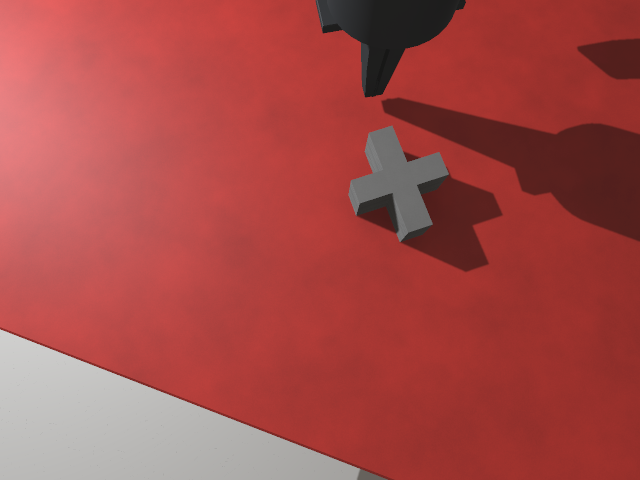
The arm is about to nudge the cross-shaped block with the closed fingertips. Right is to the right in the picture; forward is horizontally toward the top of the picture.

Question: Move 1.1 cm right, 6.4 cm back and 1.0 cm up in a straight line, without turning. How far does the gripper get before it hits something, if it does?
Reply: About 3.8 cm
